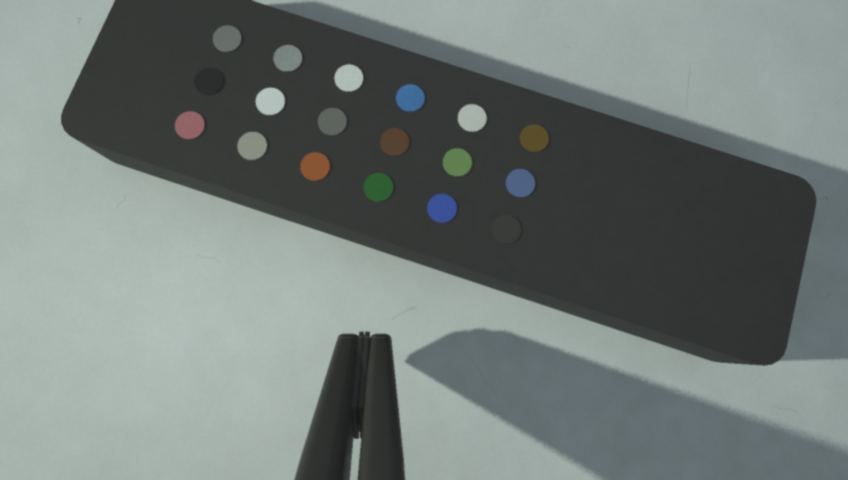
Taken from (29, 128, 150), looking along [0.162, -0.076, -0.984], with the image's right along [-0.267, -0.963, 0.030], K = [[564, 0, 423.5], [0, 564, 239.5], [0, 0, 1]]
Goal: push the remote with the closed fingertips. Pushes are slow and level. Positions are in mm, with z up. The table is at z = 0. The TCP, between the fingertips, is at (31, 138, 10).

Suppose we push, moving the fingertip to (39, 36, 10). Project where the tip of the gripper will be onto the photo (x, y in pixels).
(736, 207)

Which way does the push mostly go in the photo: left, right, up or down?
right

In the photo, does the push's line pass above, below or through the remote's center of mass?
Below it

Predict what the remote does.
It slides, and turns counterclockwise by about 20° (seen from above).
